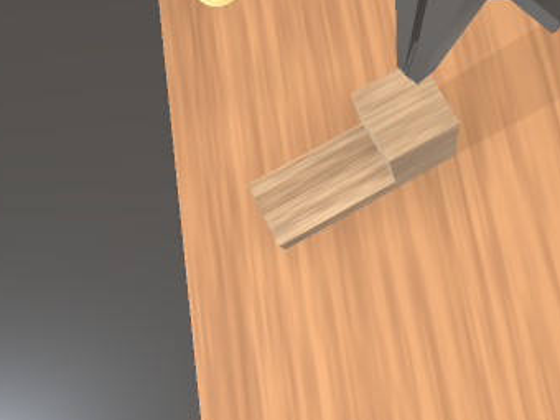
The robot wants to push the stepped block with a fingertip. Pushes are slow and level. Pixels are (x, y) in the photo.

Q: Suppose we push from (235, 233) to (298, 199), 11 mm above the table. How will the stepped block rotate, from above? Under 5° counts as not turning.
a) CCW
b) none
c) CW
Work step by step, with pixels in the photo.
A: In the photo, it goes mostly right.
The center of mass is at (379, 147). Projected to the push's height, it's at (381, 152).
The push's line passes through the center of mass.
Pushing right, through the center of mass, slides it with almost no turn.
Answer: b
